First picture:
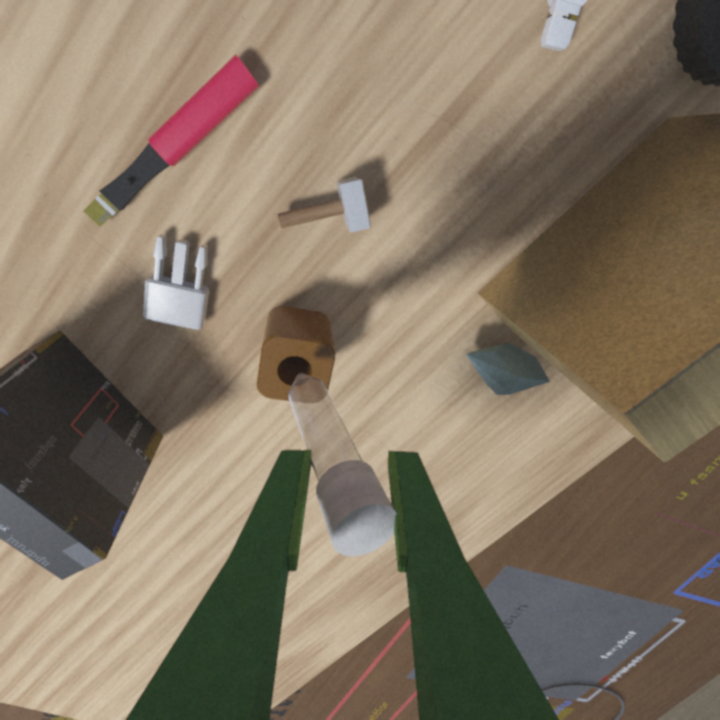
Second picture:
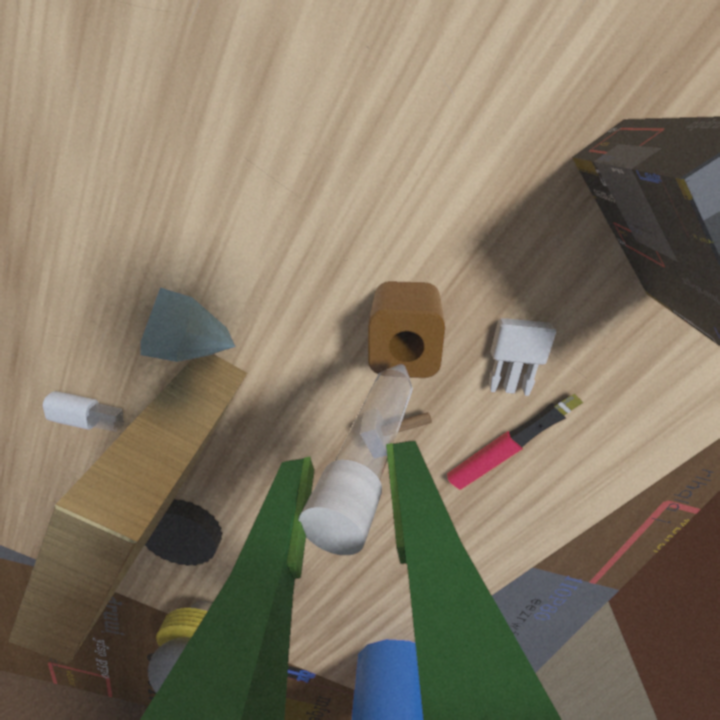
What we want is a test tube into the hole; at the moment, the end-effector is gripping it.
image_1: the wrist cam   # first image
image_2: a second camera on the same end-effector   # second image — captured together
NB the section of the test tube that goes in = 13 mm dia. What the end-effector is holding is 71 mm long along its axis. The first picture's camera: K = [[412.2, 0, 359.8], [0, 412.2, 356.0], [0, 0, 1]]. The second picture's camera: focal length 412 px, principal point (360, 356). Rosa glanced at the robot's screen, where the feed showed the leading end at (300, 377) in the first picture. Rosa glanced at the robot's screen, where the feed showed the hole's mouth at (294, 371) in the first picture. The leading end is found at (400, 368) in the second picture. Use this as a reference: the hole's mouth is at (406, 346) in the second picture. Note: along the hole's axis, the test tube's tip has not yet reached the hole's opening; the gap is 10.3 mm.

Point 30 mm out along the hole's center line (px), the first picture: (293, 415)
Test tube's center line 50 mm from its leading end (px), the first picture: (339, 468)
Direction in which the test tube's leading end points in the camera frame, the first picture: [-0.33, -0.44, 0.84]
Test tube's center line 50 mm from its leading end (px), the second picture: (359, 466)
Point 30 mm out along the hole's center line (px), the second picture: (405, 390)
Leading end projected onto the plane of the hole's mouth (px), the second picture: (401, 354)
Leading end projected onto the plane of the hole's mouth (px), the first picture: (300, 364)

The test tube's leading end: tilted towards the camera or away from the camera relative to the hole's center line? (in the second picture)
Towards

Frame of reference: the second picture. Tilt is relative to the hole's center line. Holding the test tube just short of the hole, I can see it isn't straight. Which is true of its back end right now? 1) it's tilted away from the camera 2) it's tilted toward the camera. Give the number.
1

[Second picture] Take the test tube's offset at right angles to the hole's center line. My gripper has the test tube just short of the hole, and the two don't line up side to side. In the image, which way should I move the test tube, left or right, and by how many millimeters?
Right, 2 mm

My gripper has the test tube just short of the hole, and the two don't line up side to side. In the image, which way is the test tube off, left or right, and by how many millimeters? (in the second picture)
Left, 2 mm

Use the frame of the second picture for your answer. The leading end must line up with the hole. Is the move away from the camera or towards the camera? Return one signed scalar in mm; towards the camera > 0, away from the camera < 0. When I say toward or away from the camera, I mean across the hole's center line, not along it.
3

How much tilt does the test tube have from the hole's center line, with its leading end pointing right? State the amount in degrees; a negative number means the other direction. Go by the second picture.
11.4

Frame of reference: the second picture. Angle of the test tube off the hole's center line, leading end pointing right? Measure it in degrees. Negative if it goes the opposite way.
11.4
